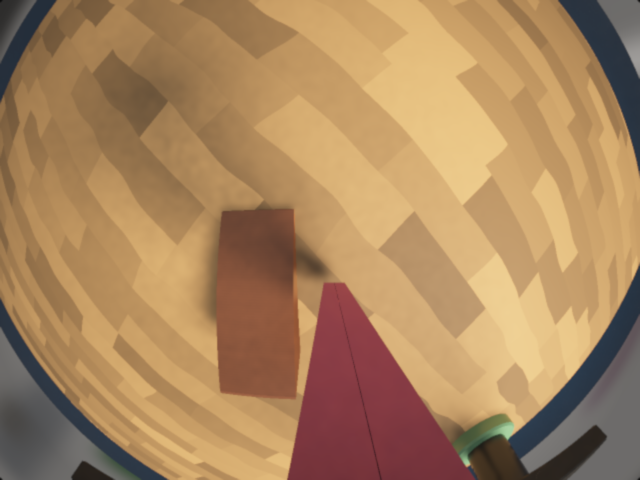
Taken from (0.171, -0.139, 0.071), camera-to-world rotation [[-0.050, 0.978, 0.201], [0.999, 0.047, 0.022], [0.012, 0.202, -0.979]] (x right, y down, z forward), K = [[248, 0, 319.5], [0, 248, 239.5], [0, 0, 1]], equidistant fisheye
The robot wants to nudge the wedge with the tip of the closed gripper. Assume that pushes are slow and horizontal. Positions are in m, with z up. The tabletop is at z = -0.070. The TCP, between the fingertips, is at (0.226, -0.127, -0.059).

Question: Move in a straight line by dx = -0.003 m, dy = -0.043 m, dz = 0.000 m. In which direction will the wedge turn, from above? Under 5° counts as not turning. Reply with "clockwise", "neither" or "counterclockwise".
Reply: counterclockwise

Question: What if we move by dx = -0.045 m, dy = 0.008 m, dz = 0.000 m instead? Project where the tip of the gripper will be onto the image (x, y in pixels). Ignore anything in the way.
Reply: (354, 209)

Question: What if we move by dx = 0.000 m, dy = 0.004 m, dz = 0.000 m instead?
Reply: (340, 288)

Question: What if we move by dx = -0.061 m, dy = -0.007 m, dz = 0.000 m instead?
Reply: (327, 177)
